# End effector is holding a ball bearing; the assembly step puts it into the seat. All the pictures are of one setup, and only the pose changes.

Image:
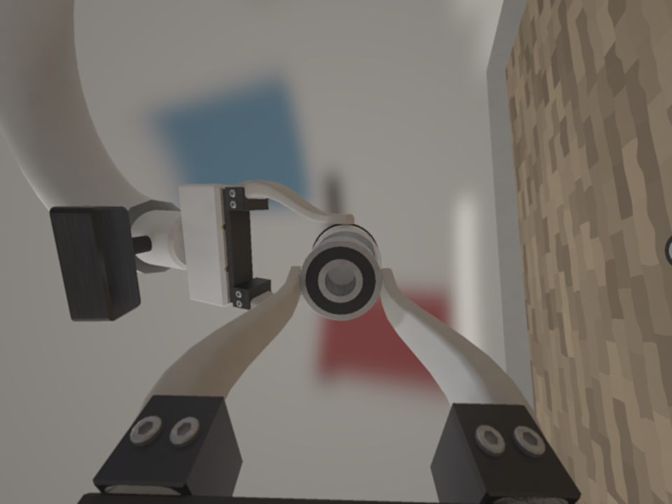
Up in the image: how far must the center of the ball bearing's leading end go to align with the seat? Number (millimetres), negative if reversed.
+1.1
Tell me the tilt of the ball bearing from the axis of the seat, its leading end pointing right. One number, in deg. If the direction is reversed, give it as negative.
+1.6
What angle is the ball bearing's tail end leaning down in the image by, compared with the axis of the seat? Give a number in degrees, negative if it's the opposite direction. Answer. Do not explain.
-2.6
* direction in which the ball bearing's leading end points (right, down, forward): [0.04, -0.15, 0.99]

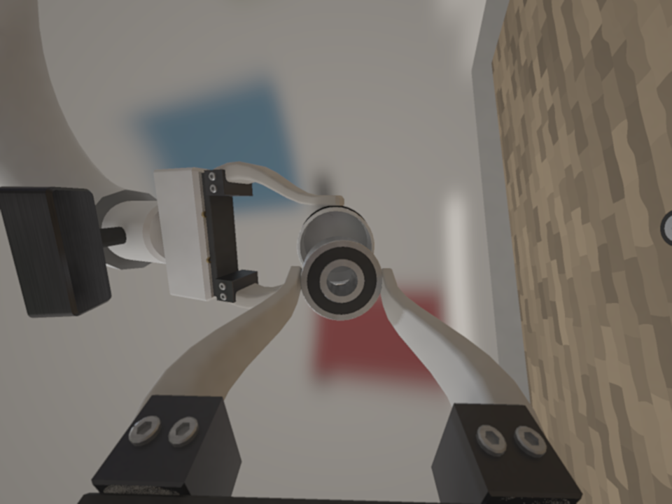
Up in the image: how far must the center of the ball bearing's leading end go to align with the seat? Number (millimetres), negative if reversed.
+13.5
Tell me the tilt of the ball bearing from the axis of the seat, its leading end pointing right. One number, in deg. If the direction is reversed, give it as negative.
-3.8
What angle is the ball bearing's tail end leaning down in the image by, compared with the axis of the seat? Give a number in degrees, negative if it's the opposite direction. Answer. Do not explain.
-2.1
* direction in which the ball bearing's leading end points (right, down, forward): [-0.09, -0.16, 0.98]
